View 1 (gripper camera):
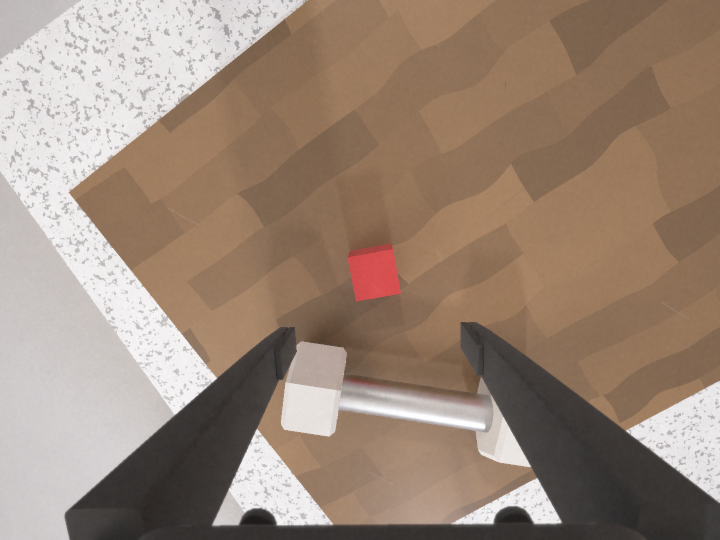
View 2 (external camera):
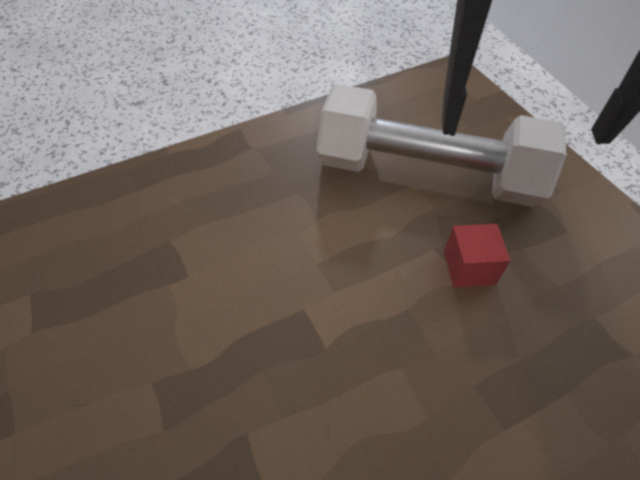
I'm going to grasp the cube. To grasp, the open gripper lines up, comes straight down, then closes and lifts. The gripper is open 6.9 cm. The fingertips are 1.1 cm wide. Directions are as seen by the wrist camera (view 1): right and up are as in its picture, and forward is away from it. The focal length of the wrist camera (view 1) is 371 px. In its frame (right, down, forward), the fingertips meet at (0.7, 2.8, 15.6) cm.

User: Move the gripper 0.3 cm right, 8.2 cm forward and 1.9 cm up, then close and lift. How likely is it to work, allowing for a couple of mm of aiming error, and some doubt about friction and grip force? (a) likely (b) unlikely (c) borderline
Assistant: c

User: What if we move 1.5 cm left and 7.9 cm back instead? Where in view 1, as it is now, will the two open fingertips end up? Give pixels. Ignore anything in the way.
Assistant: (160, 409) and (491, 402)

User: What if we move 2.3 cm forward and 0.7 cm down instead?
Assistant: (304, 344) and (447, 340)

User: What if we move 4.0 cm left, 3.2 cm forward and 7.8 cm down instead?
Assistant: (229, 480) and (364, 479)

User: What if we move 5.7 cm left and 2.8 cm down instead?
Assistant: (161, 405) and (323, 402)

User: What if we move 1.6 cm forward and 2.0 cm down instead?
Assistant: (302, 375) and (450, 372)

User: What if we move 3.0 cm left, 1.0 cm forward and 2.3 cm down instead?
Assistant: (234, 385) and (387, 382)

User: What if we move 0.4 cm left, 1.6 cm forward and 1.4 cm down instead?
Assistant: (293, 362) and (442, 359)

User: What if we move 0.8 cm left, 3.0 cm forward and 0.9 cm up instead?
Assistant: (290, 310) and (427, 306)
